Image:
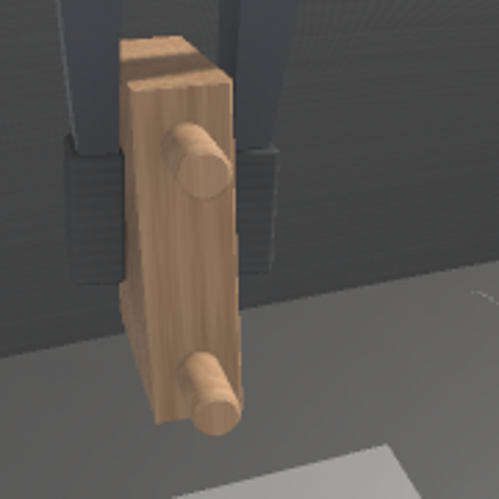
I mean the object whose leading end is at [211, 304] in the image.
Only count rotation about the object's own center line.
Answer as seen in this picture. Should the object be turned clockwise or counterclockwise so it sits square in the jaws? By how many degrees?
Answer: clockwise, 4 degrees
